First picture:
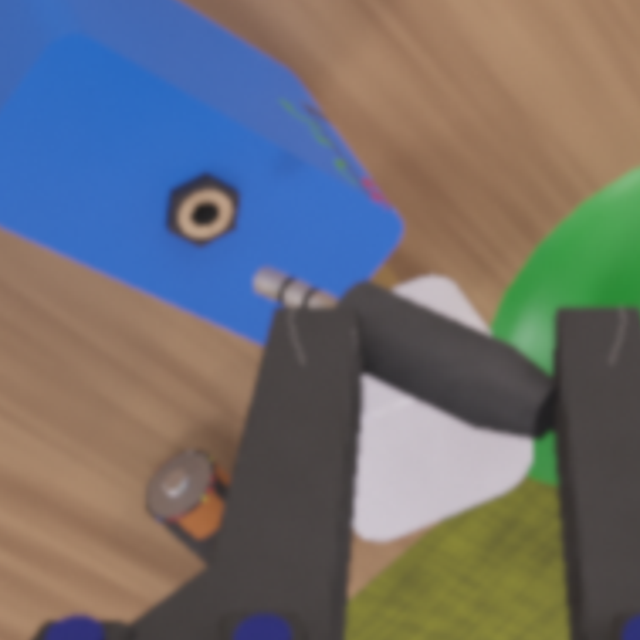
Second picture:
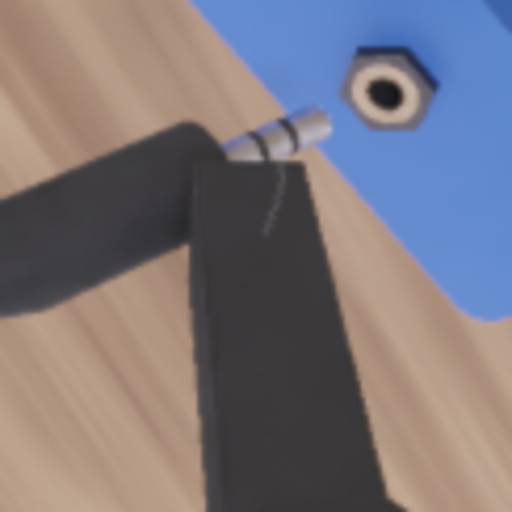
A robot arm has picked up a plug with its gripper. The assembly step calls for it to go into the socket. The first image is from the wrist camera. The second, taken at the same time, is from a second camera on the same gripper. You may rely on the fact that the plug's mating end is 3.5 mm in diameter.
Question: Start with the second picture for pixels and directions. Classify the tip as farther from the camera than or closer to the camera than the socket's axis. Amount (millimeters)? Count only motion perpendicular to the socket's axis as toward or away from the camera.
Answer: 2 mm closer
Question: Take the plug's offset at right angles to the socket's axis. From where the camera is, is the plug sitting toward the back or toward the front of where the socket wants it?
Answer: front
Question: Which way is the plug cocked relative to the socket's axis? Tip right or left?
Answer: Right
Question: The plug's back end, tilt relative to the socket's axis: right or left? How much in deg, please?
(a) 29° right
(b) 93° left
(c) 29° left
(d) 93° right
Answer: c
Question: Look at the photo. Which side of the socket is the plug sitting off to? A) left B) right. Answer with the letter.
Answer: A
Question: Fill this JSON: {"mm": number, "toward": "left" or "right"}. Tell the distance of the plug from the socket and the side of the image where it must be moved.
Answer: {"mm": 4, "toward": "right"}
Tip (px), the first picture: [260, 277]
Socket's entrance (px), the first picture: [205, 214]
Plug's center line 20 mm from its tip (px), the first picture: [394, 340]
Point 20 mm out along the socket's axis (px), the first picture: [255, 306]
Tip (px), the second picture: [322, 120]
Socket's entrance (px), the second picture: [385, 94]
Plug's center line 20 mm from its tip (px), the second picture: [148, 198]
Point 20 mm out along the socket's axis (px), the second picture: [321, 214]
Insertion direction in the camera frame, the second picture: [0.41, -0.54, 0.73]
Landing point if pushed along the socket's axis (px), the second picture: [357, 58]
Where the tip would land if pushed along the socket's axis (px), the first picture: [232, 229]
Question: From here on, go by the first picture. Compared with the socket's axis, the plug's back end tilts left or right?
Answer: Right
